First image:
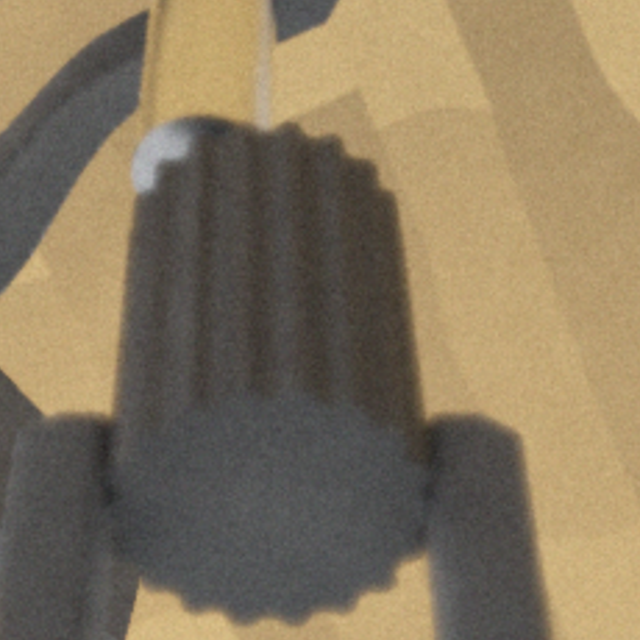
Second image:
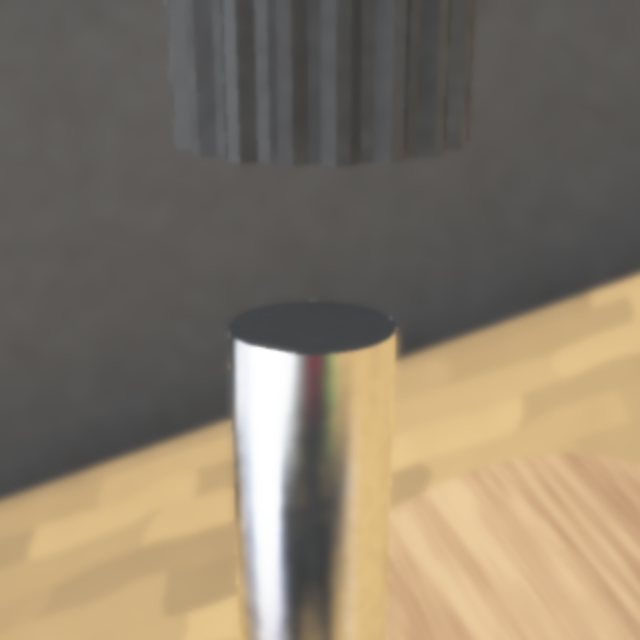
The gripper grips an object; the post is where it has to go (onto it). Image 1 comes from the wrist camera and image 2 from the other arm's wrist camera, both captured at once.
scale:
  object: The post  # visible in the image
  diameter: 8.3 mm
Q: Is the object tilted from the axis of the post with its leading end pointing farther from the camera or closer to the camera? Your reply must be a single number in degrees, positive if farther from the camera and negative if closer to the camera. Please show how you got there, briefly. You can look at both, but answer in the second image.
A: If it were straight, the object would be seen about 80° from end-on
It's seen about 81° from end-on
Its rear end leans 81 - 80 = 1° farther from the camera, so its leading end points closer to the camera
So: -1
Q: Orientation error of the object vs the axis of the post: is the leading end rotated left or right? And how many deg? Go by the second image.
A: 0 deg
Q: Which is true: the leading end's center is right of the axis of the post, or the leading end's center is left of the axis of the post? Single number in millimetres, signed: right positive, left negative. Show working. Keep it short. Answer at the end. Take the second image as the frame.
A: Leading end at (320, 139), post at (312, 326)
Gap along the axis ≈ 8.2 mm
Pushed straight on, it lands at (320, 301)
Its miss has a component of 7.6 px right
Scale that way ≈ 19.84 px/mm
Offset = 7.6 / 19.84 = 0.4 mm
So: 0.4
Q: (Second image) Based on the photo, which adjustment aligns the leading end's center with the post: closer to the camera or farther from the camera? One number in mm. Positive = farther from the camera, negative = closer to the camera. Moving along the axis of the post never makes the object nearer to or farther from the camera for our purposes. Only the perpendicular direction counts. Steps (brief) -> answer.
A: The second image: leading end at (320, 139), post at (312, 326)
The first image: leading end at (265, 235), post at (203, 174)
Let g be the gap along the axis, d the offset away from the second image's camera, and s the offset to the right in the second image
s ≈ 0.4 mm
In the second image it looks 9.0 mm out along the axis: 0.95 g + 0.32 d = 9.0
In the first image it looks 3.5 mm across the axis (right is positive): 0.81 d + 0.59 s = 3.5
Solving: g = 8.1 mm, d = 4.0 mm
So: -4.0
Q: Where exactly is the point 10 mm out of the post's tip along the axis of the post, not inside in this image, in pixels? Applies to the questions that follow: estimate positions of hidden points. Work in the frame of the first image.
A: (197, 282)
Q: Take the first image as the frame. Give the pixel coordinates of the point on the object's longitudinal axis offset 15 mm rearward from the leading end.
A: (268, 428)
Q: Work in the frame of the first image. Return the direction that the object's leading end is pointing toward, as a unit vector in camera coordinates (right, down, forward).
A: [-0.01, -0.57, 0.82]
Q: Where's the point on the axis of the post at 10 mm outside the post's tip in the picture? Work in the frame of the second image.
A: (312, 115)
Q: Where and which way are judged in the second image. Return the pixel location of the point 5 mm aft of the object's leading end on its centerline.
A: (320, 30)
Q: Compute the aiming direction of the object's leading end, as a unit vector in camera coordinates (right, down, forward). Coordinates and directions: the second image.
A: [0.00, 0.90, 0.43]
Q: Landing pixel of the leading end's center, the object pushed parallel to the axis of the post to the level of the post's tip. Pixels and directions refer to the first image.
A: (266, 148)
